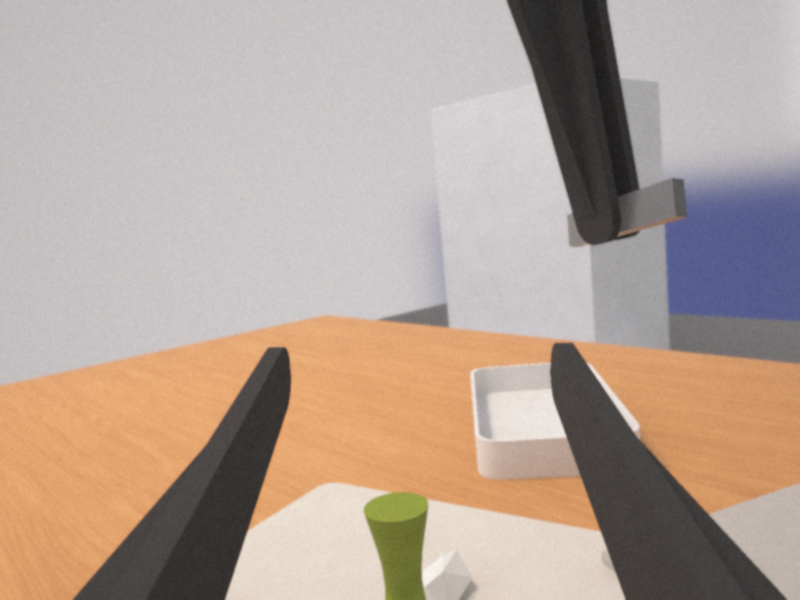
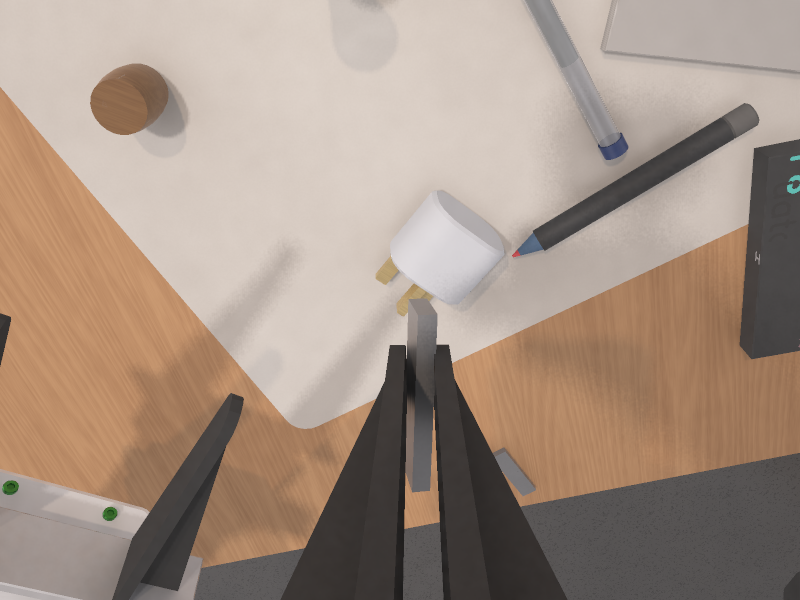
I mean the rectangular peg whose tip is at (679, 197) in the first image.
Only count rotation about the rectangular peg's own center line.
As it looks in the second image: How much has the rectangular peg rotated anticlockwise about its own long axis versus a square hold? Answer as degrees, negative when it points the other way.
12
